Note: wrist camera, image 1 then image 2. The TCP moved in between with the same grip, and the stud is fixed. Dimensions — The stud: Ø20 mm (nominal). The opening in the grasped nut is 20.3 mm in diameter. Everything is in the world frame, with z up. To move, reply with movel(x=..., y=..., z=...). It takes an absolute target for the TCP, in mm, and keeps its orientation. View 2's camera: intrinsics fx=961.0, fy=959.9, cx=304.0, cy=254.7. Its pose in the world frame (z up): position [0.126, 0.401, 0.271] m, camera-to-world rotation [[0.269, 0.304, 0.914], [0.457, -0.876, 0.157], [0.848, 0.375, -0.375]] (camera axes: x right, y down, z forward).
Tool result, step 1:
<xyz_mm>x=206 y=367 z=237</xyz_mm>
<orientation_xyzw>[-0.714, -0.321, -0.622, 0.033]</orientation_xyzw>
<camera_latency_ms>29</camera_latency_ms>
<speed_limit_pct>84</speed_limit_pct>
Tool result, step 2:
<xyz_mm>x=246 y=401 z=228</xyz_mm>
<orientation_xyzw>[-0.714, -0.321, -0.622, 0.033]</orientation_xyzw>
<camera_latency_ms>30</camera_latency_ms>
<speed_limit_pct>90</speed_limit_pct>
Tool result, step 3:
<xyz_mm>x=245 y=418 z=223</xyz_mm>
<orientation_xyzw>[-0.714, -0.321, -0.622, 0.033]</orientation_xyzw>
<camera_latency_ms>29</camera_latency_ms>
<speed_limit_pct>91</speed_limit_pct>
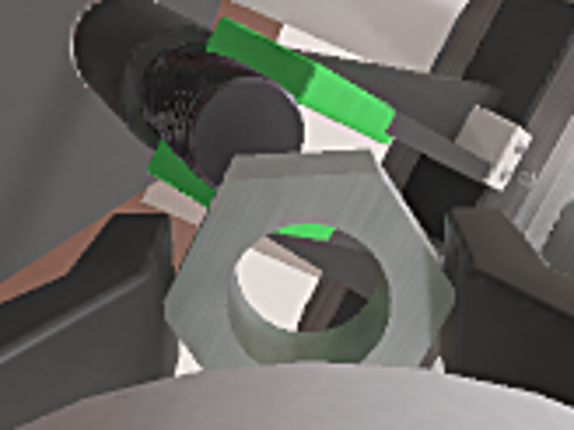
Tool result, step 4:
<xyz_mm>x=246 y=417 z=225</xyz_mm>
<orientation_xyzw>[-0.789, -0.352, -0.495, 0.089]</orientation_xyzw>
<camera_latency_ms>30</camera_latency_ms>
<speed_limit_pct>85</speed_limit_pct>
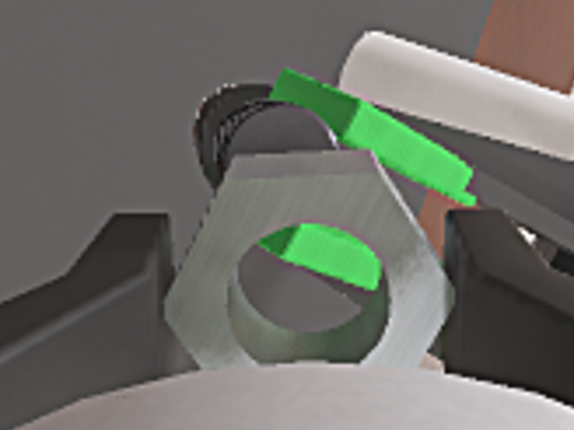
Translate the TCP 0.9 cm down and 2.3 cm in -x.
movel(x=223, y=417, z=216)

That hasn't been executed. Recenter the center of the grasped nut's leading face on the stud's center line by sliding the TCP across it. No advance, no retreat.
movel(x=240, y=427, z=220)

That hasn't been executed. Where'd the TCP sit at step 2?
x=246 y=401 z=228
